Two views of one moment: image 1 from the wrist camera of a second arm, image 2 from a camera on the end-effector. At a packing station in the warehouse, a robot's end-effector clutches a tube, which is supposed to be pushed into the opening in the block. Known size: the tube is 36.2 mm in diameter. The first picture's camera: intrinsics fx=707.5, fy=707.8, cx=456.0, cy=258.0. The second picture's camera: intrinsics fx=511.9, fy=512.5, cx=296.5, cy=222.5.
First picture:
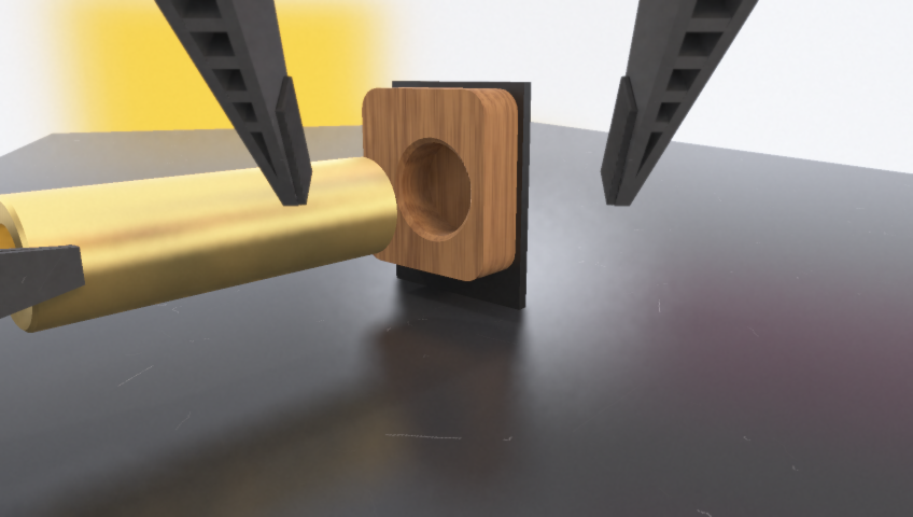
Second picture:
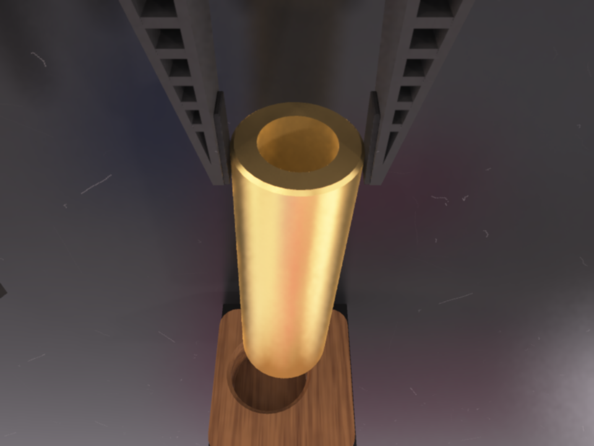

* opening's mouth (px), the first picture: (431, 190)
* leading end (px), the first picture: (364, 206)
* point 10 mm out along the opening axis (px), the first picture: (413, 193)
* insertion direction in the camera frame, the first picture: [0.66, -0.19, 0.73]
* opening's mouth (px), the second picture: (269, 370)
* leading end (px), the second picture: (284, 338)
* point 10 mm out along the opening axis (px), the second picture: (268, 362)
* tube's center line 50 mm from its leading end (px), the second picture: (288, 277)
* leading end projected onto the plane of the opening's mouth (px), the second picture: (285, 364)
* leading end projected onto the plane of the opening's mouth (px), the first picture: (417, 196)

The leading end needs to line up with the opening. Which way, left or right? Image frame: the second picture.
left

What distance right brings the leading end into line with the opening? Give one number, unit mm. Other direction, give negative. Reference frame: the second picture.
-8

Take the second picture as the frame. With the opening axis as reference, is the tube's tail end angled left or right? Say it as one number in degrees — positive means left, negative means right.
-3

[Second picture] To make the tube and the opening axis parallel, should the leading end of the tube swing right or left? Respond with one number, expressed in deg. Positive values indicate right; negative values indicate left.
3

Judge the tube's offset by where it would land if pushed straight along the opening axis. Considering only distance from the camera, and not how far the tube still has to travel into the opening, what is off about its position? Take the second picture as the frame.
It is too far from the camera

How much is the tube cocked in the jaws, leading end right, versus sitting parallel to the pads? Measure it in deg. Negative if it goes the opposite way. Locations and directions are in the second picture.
-3
